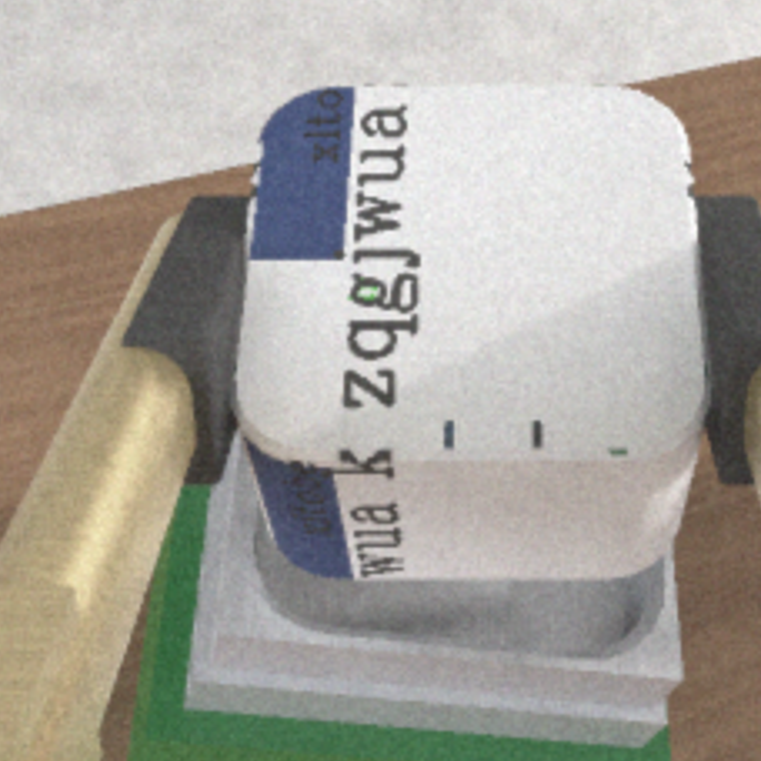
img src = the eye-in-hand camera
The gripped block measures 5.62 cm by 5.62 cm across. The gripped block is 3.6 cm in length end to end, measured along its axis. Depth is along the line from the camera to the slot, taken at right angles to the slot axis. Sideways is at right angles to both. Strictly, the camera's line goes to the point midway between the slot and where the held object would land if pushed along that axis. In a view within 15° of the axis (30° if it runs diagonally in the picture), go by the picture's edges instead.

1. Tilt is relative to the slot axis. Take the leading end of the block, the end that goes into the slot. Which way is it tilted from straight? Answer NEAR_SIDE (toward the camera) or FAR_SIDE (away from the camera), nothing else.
FAR_SIDE
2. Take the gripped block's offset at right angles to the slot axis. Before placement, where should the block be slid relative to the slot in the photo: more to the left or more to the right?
It should be slid more to the right.
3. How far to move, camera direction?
2.4 mm toward the camera.
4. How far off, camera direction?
2.4 mm too far from the camera.
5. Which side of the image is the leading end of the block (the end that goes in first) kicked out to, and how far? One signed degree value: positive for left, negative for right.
-13.3°
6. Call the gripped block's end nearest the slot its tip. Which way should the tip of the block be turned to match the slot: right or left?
Left
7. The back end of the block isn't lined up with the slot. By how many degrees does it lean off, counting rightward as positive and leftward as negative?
-13.3°
